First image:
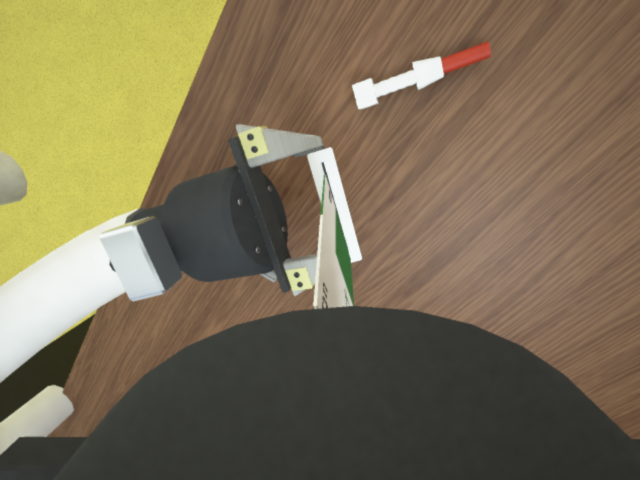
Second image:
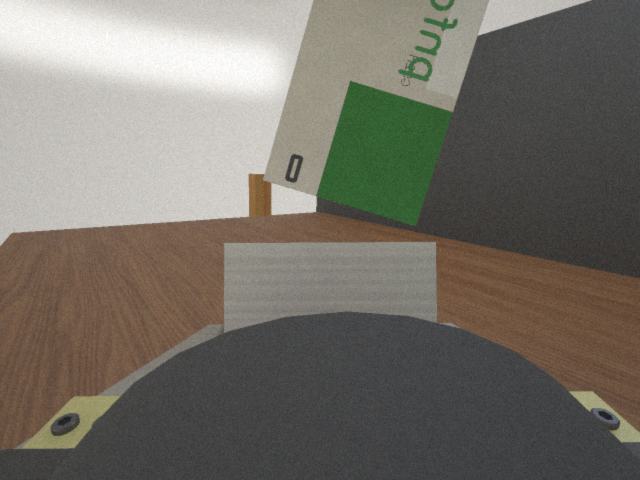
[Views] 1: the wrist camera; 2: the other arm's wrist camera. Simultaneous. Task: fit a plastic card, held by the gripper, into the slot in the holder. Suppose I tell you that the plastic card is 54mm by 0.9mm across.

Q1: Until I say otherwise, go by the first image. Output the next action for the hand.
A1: Swing the plastic card's back end 18° up in the image, pivoting on its tip. Move the plastic card 1 mm left and 3 mm up in the image. Then guide it straight in.

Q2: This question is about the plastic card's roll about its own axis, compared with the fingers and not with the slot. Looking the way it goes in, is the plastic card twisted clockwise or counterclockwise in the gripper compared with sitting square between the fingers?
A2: It's twisted counterclockwise in the gripper.

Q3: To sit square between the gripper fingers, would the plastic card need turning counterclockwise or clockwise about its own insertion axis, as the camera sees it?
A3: Clockwise
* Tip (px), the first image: (338, 220)
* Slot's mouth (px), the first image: (335, 209)
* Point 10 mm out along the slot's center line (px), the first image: (336, 213)
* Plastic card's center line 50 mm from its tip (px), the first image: (339, 284)
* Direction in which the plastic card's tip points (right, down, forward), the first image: [0.03, -0.56, 0.83]
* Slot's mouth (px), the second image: (329, 242)
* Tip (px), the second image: (339, 203)
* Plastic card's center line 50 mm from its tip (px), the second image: (383, 56)
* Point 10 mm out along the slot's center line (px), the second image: (329, 213)
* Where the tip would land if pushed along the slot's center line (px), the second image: (339, 242)
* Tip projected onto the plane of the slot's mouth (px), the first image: (337, 214)
